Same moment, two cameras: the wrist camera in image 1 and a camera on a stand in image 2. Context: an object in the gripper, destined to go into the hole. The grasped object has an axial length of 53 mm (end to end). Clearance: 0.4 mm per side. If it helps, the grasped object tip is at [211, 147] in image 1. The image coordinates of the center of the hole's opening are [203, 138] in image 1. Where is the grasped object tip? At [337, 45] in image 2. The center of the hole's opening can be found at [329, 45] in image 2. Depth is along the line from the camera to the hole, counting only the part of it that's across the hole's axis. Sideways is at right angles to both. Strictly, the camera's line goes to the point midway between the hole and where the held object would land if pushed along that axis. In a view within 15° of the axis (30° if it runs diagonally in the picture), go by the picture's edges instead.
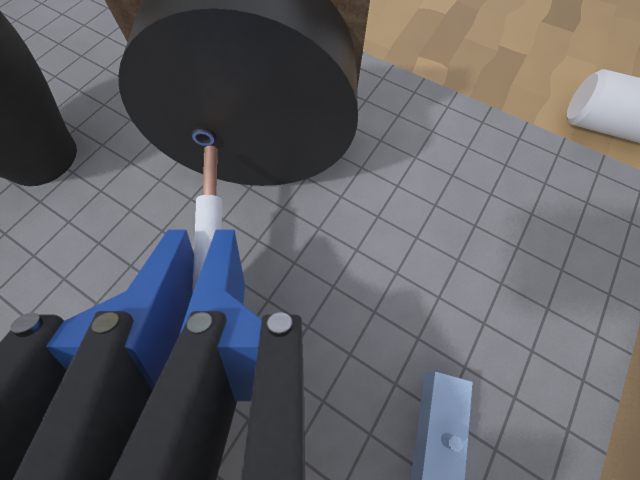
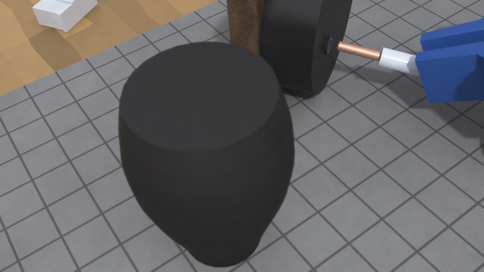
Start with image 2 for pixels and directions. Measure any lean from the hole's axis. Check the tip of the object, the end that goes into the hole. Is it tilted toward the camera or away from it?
Toward the camera
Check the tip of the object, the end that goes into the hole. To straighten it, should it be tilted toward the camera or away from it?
Away from it
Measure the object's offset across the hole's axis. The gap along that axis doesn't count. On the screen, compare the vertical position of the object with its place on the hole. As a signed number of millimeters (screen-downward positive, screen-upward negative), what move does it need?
+1 mm
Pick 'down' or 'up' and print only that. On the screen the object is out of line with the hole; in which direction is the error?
up
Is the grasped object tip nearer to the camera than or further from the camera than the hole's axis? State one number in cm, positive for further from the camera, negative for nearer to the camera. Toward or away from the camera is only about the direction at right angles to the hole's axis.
0.3
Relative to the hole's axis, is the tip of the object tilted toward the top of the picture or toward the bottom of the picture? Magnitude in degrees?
3° up
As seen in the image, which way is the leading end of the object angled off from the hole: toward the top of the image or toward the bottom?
top
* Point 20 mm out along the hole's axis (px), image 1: [193, 192]
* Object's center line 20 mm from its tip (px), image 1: [209, 206]
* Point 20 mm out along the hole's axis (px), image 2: [378, 55]
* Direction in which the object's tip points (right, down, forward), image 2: [-0.95, -0.28, 0.16]
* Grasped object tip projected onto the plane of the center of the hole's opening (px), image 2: [331, 44]
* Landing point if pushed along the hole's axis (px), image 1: [212, 141]
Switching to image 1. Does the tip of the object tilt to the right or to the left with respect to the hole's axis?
Left
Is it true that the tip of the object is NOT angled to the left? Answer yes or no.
no
